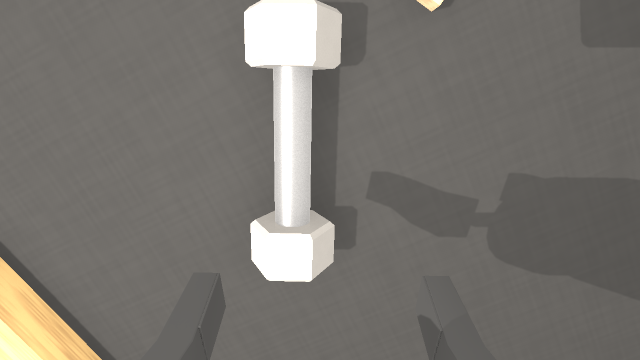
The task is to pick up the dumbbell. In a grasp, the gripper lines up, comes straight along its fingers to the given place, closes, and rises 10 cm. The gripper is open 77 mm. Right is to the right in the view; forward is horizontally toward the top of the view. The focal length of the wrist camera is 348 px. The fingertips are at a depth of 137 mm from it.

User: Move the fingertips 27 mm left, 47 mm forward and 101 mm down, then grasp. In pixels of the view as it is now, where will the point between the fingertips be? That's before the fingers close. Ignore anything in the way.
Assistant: (280, 137)

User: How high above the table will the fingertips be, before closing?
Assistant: 27 mm

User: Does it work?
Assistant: Yes.

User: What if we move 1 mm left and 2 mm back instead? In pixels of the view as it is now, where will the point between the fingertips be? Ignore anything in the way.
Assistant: (318, 295)

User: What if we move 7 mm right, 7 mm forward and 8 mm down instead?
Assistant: (338, 264)

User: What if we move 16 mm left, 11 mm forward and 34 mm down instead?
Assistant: (287, 231)

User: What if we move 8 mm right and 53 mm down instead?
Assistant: (335, 236)

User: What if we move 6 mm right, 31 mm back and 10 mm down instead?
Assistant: (334, 341)

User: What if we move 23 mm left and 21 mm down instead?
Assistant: (270, 265)
